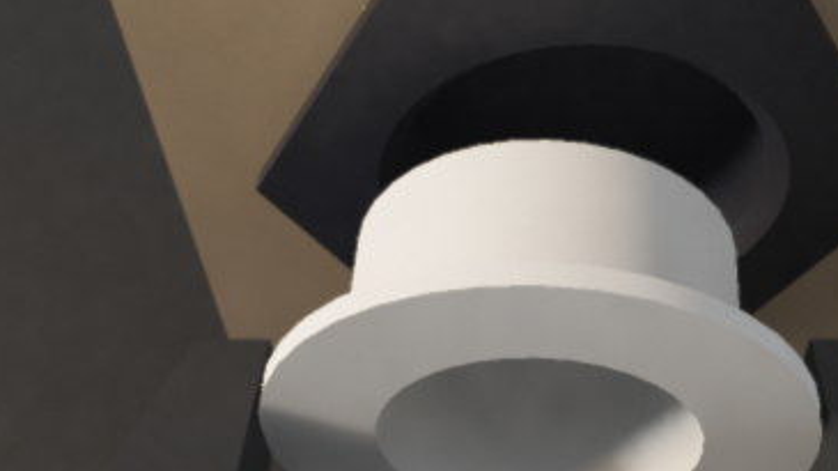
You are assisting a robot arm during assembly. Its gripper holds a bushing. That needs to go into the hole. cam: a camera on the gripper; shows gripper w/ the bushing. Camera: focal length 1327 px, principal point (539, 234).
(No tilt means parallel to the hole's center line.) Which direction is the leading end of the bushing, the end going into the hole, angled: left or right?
right
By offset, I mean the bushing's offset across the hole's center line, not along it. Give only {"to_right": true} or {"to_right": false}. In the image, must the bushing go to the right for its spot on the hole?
{"to_right": true}
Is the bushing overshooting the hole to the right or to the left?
left
